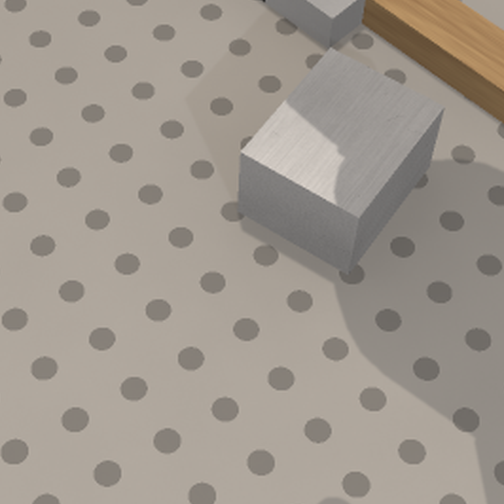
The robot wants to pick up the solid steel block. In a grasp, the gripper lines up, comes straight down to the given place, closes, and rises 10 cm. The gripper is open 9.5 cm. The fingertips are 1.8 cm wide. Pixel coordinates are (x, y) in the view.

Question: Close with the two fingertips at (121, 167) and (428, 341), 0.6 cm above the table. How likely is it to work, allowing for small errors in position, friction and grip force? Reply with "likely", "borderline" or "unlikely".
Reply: borderline
